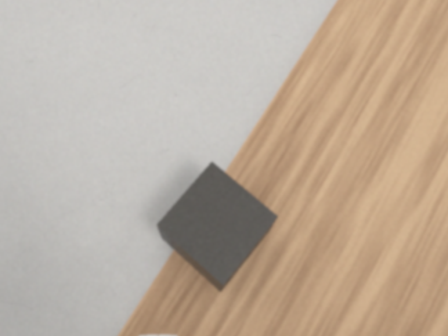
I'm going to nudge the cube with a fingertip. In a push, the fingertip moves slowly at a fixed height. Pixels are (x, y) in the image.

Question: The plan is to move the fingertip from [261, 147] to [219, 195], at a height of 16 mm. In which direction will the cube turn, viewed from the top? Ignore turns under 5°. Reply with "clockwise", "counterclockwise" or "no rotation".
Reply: counterclockwise
